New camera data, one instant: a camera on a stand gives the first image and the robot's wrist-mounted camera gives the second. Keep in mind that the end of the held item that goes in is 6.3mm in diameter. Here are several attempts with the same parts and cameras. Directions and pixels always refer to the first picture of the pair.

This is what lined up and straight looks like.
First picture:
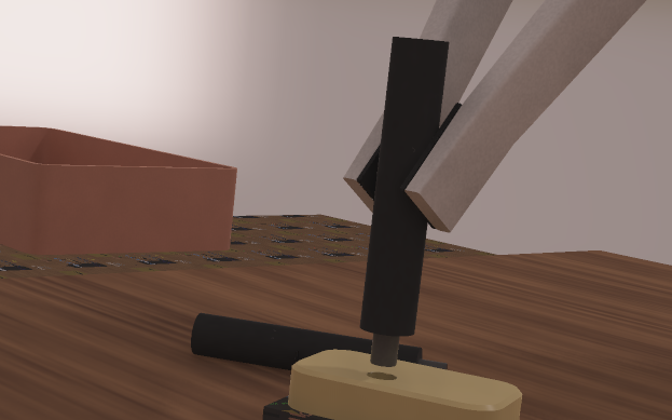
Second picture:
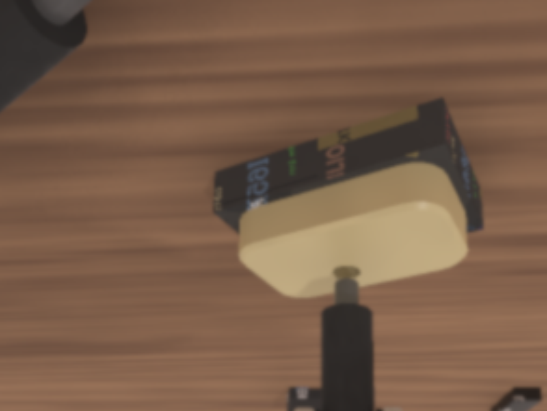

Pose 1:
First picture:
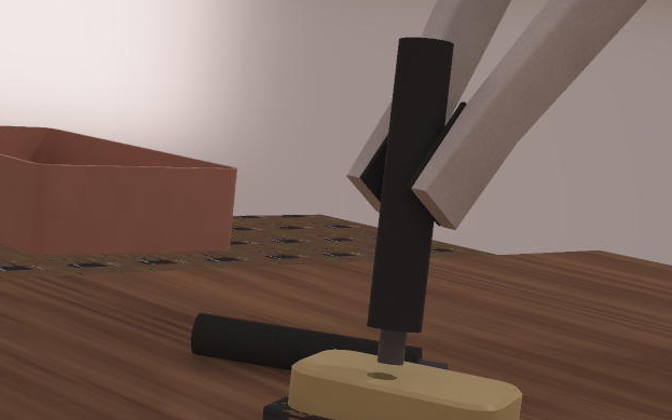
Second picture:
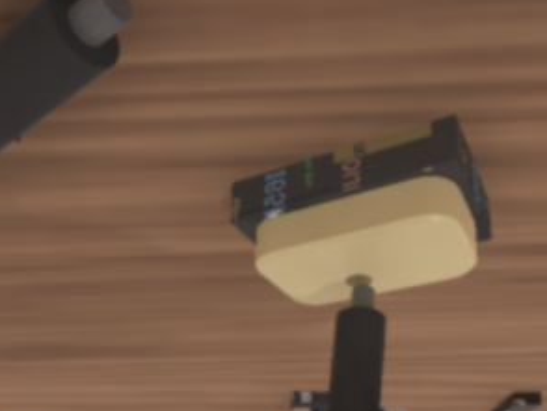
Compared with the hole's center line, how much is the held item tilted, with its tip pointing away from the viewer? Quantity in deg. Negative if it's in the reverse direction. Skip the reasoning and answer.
-8
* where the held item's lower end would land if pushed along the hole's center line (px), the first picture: [388, 376]
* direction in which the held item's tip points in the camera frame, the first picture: [-0.11, 0.99, 0.02]

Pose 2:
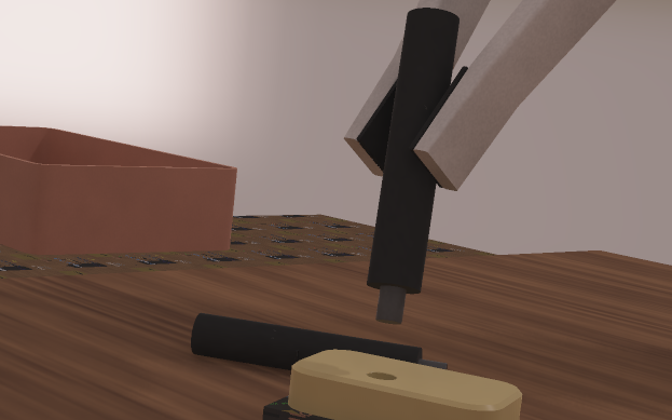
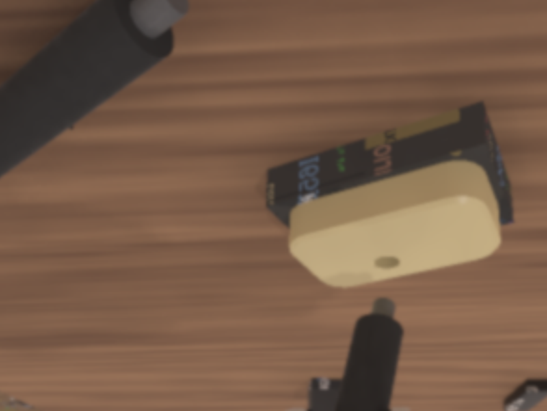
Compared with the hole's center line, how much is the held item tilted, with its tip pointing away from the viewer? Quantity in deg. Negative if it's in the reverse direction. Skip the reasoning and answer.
-19
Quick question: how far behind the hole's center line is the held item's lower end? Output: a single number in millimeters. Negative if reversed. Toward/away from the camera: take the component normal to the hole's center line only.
2
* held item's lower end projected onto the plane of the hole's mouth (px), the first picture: [382, 374]
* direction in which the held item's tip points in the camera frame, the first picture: [-0.17, 0.97, -0.17]

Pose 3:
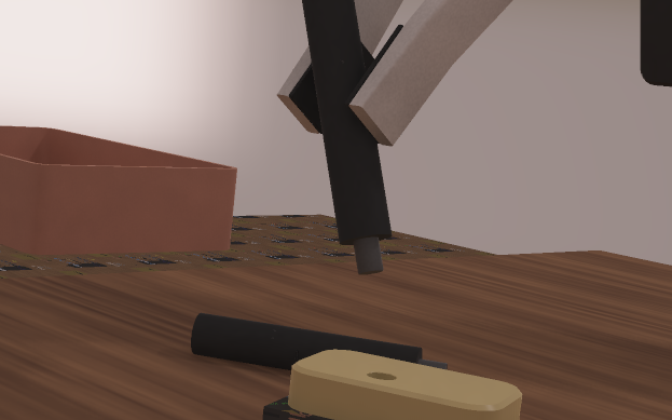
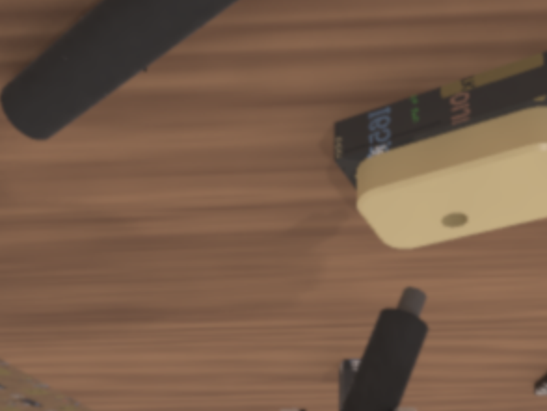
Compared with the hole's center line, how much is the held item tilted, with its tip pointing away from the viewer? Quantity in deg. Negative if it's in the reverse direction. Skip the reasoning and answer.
-16
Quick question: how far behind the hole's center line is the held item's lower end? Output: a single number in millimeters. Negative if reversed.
11
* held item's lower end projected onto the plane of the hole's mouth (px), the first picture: [360, 362]
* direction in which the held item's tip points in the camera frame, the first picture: [0.14, 0.98, -0.16]
